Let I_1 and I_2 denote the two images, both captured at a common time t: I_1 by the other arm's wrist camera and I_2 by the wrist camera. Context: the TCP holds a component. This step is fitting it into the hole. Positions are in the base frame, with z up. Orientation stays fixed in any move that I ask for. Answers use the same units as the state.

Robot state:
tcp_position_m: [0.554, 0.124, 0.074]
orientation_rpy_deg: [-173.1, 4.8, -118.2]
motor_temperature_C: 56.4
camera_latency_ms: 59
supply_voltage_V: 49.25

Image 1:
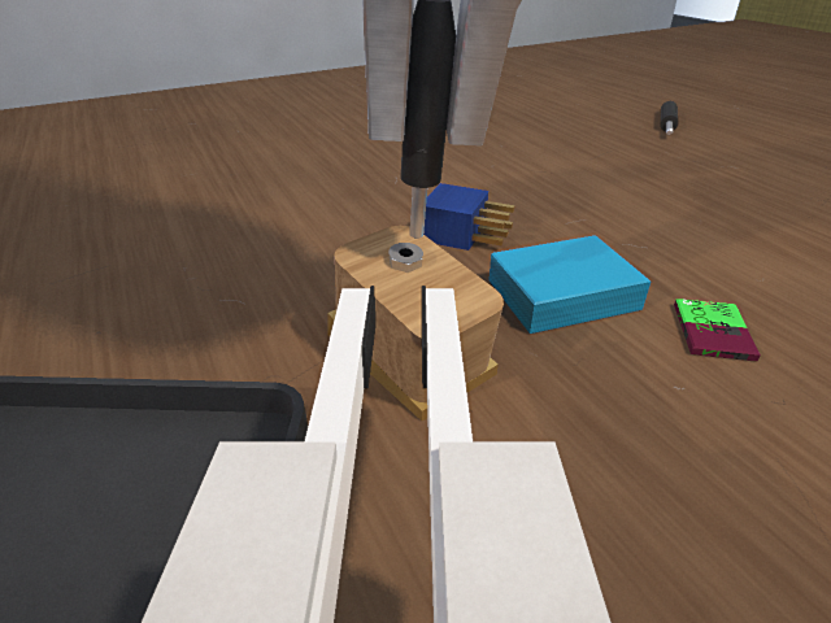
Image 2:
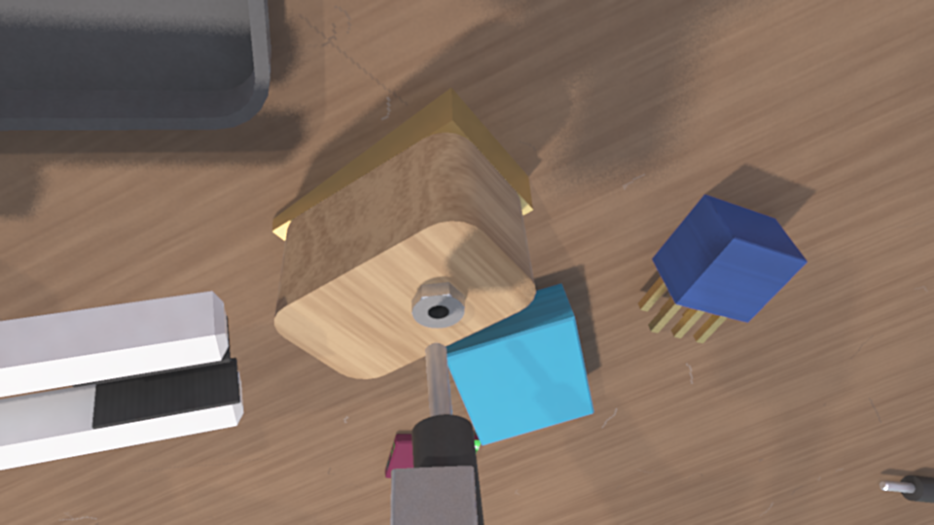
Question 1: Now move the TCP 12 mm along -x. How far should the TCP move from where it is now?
[-0.012, 0.000, 0.000]

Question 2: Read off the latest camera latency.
59 ms
